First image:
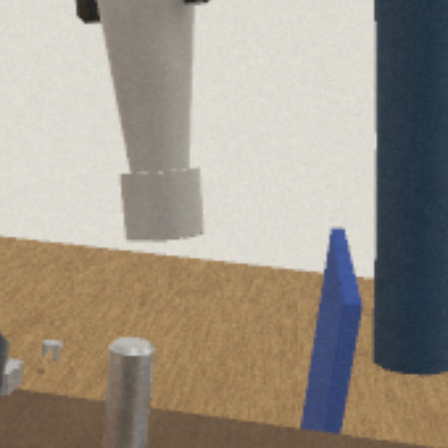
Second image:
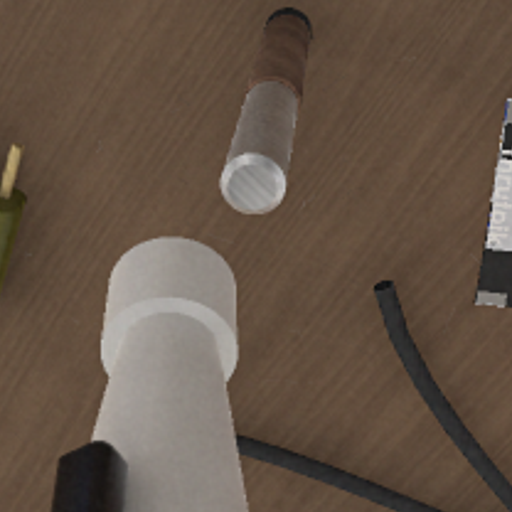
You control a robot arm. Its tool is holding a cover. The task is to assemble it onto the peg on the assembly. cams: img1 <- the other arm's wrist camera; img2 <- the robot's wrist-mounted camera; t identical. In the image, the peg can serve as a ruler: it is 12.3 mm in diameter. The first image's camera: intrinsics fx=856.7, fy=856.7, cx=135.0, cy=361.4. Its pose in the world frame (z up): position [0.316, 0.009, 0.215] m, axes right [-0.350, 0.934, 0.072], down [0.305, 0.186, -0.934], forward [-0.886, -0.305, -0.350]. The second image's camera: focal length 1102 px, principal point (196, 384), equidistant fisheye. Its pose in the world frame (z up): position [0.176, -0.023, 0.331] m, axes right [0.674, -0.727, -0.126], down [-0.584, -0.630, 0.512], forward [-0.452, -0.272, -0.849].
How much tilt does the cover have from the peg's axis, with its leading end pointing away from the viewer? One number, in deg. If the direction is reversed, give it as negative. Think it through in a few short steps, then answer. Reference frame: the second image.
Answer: If it were straight, the cover would be seen about 28° from end-on
It's seen about 35° from end-on
Its back end leans 35 - 28 = 7° away from the viewer, so its leading end points toward the viewer
Final answer: -7
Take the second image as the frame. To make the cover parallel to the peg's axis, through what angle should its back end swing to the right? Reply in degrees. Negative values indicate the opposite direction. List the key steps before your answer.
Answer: Leading end at (172, 290)
50 mm back along its center line: (161, 504)
If it were straight, that would be at (116, 459)
The difference has a component of 54.9 px to the right
At about 7.6 px/mm, that's 54.9 / 7.6 = 7.2 mm
Its back end leans asin(7.2 / 50) = 8° that way, so its leading end points to the left
Final answer: -8
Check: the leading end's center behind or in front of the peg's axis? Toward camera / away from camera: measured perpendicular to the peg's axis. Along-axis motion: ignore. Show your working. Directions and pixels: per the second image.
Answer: The second image: leading end at (172, 290), peg at (252, 187)
The first image: leading end at (165, 235), peg at (132, 342)
Let g be the gap along the axis, d the offset away from the second image's camera, and s the offset to the right in the second image
s ≈ -8.6 mm
In the second image it looks 19.8 mm out along the axis: 0.36 g + 0.93 d + 0.05 s = 19.8
In the first image it looks 29.4 mm out along the axis: 0.94 g + 0.32 d - 0.05 s = 29.4
Solving: g = 27.0 mm, d = 11.3 mm
Final answer: Behind
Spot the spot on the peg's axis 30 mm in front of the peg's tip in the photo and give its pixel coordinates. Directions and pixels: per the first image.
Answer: (140, 231)
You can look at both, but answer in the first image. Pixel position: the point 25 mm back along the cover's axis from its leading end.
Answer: (157, 140)
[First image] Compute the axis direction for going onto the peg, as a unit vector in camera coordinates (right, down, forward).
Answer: [-0.07, 0.93, 0.35]
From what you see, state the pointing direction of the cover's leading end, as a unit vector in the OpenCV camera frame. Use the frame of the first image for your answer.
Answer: [0.09, 0.96, 0.26]
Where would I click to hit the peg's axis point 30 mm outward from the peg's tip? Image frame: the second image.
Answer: (237, 253)
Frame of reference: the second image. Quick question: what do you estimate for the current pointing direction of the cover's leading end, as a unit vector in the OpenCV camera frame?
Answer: [0.01, -0.64, 0.77]
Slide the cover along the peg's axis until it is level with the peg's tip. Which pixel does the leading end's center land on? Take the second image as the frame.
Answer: (193, 228)
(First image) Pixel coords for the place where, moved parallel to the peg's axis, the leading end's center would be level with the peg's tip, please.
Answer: (157, 329)
